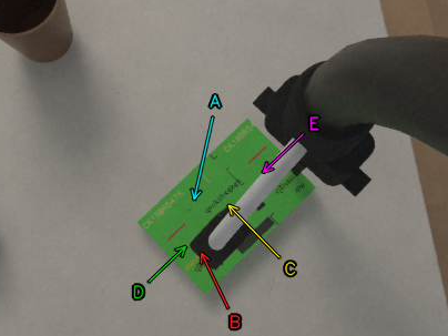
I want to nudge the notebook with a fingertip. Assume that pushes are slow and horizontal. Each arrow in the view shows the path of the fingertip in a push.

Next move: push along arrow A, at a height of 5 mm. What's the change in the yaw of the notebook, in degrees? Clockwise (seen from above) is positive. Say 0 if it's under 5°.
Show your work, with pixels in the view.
The push goes from [212, 117] to [194, 199].
In the view, it goes mostly down.
The center of mass is at [226, 205].
The push's line passes left of the center of mass.
Pushing down, left of the center of mass, turns it counterclockwise.
Answer: -13
